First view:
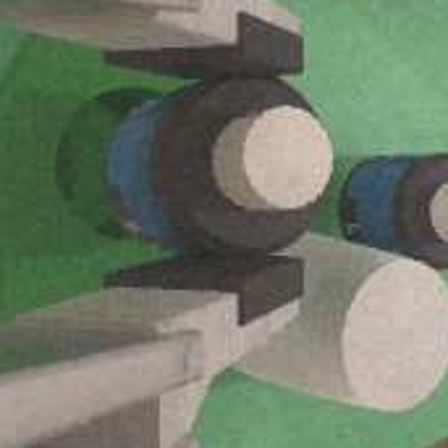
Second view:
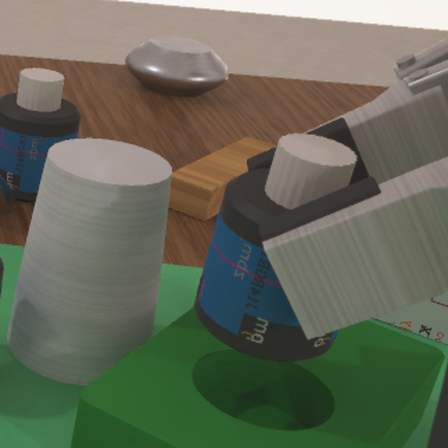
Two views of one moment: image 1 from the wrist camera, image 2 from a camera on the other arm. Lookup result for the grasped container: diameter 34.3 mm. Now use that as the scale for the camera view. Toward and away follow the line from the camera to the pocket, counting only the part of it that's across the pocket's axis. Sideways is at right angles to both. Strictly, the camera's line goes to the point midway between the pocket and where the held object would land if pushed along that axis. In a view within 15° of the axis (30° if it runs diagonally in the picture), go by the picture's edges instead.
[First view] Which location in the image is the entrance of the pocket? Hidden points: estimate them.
(137, 163)

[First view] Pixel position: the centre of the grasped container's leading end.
(181, 173)

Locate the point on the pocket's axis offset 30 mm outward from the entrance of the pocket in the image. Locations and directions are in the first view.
(190, 162)

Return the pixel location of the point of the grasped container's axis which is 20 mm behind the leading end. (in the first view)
(220, 167)

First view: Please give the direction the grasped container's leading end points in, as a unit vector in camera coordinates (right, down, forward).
[-0.61, 0.09, 0.79]

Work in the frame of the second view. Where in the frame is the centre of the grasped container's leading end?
(261, 325)

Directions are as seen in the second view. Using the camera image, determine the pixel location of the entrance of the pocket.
(262, 387)

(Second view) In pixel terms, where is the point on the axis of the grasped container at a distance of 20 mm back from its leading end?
(283, 255)

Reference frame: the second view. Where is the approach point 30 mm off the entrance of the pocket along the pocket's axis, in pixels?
(292, 283)

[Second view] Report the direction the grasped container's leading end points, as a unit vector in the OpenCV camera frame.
[-0.12, 0.85, 0.52]

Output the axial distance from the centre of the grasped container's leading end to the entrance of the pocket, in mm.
16.1

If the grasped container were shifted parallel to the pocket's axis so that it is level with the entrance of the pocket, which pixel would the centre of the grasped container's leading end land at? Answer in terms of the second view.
(246, 379)

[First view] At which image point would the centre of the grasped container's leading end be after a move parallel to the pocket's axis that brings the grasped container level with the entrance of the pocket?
(153, 173)

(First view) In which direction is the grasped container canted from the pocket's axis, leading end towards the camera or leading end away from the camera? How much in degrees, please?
1° away

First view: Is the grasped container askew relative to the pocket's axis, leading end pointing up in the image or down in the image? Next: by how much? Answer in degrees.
3° down

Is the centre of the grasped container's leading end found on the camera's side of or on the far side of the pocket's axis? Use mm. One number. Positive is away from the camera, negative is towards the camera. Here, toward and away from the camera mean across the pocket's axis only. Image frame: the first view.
3.8

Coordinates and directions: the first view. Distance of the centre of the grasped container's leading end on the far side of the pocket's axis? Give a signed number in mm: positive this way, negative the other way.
3.8

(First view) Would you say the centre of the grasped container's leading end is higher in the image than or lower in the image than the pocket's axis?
Lower

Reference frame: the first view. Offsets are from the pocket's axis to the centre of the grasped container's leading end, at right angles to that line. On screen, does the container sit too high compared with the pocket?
No

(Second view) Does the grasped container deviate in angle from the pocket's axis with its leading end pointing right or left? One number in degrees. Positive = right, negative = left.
-2

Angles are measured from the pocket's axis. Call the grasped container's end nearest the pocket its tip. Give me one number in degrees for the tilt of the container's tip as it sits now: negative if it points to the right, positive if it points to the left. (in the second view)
+2°
